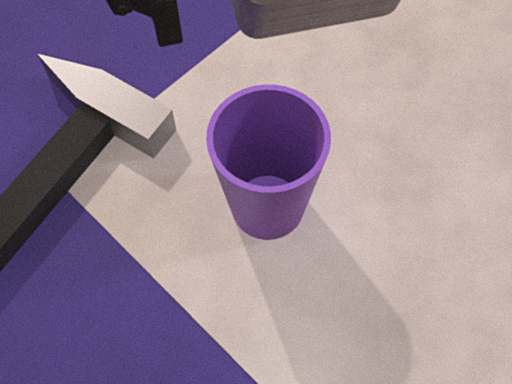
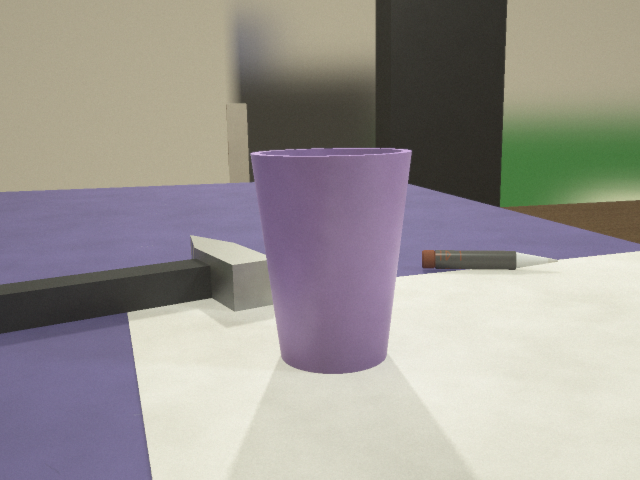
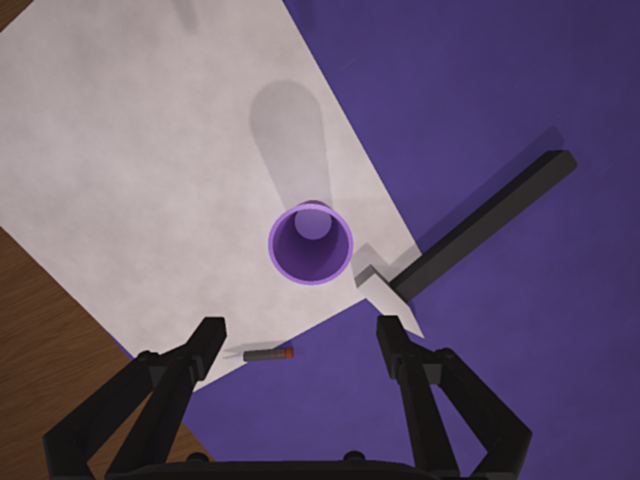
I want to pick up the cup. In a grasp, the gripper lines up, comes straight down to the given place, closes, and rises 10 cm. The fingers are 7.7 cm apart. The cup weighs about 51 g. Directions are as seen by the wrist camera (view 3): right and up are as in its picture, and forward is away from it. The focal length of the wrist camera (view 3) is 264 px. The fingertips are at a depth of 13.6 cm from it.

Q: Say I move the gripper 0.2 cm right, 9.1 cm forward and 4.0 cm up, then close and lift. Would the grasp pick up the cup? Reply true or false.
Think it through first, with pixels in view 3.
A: Open fingertips: (265, 246) and (355, 245)
Their height above the table: 6.5 cm
Way in: clear.
The fingers overlap it by 2.2 cm from their tips.
Width at the pads: 6.4 cm
Once gripped, the pads press on it about 10° from head-on.
Weight: about 51 g
Center of mass: (312, 231), 0.7 cm horizontally from the middle of where it's gripped
The pads can hold that.
Answer: true
